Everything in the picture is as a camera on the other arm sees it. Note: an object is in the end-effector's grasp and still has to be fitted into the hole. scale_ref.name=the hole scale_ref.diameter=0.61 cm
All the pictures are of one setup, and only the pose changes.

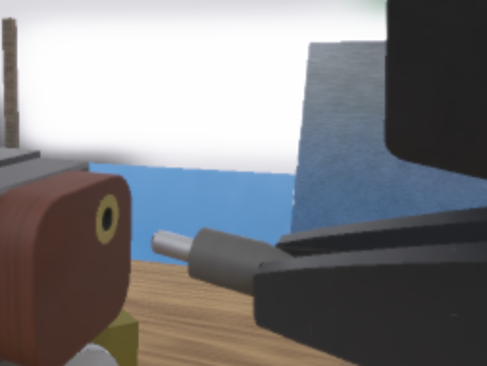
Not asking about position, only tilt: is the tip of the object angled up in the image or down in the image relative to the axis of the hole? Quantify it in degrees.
up, 5.5°
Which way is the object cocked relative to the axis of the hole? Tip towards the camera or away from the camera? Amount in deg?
away, 5.1°

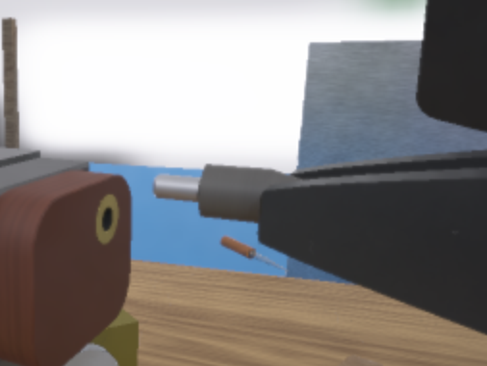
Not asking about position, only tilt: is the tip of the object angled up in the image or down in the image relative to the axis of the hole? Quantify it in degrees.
down, 0.9°
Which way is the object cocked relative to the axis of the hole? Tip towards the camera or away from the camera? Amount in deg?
towards, 5.8°

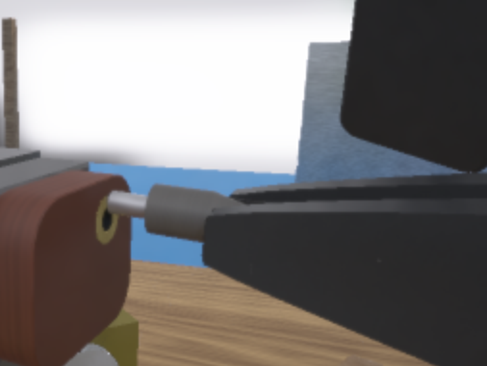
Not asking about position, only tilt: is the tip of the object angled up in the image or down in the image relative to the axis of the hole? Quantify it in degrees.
up, 1.3°
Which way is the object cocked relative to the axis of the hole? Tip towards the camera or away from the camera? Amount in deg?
towards, 3.1°

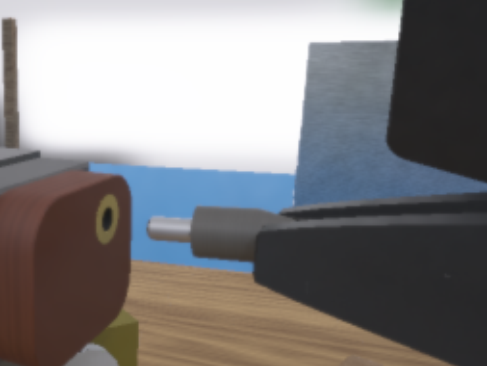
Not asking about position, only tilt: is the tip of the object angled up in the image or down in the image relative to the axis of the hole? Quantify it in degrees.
down, 4.3°
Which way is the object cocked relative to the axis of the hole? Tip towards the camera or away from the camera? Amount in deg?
towards, 3.5°

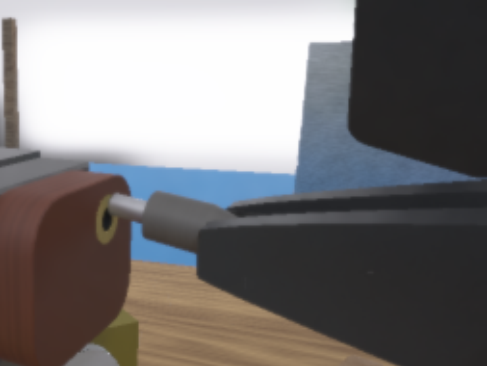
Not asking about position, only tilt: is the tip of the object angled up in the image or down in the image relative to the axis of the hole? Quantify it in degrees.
up, 7.0°
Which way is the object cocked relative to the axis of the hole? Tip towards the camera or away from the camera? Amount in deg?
away, 1.7°

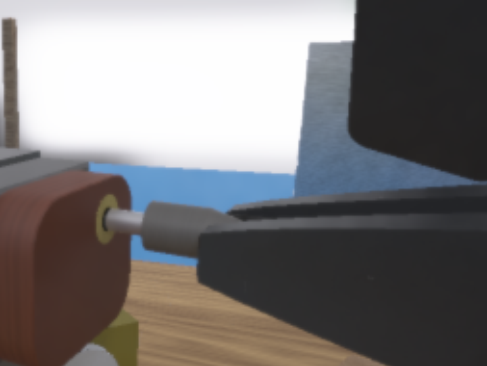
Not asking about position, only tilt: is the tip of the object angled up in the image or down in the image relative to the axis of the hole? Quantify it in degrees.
0.0°
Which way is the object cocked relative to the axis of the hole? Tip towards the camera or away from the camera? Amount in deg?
0.0°

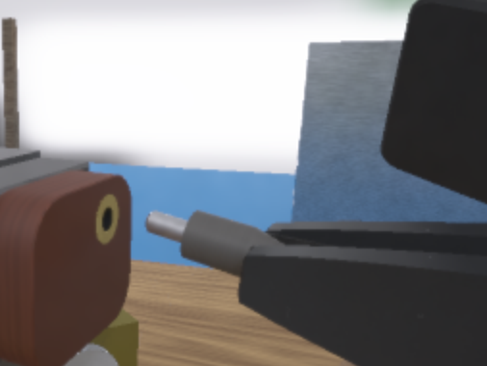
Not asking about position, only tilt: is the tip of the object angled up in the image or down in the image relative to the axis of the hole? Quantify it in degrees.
up, 9.1°
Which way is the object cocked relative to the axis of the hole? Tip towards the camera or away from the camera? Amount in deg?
away, 1.6°

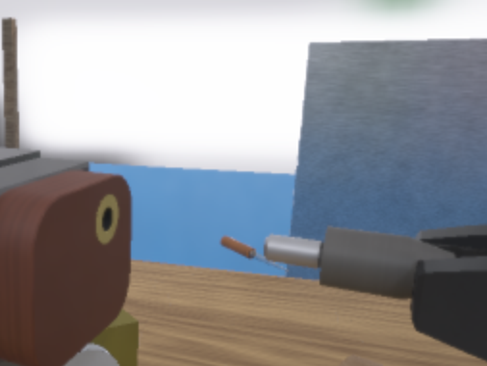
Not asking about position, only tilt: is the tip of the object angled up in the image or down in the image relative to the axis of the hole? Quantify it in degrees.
0.0°
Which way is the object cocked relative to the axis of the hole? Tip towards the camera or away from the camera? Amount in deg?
0.0°
